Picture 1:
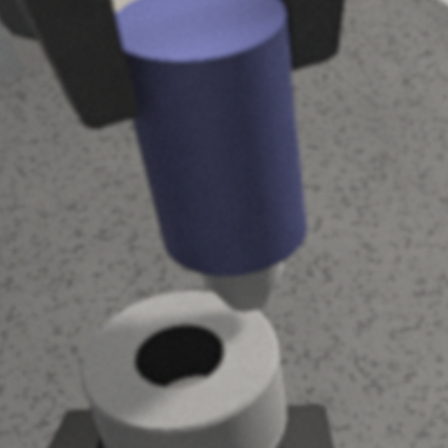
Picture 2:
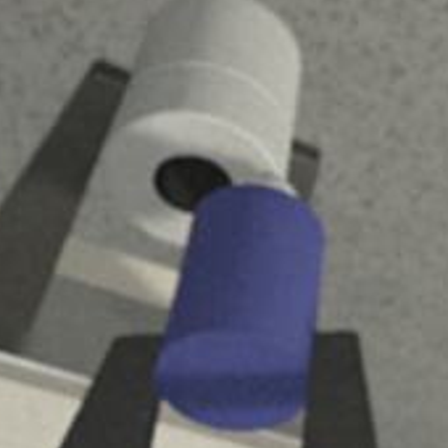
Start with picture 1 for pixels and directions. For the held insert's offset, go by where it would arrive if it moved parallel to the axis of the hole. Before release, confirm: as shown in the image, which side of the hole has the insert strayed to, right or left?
Right

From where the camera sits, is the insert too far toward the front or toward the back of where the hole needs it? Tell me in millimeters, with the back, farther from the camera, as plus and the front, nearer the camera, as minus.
+4.8 mm

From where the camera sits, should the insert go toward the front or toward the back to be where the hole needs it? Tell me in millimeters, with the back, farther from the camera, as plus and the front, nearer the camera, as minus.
-4.8 mm

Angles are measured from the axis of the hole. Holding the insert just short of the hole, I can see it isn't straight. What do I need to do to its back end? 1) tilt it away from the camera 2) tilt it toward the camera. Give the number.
2

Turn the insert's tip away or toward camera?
away

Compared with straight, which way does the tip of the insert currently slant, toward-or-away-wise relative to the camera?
Toward the camera
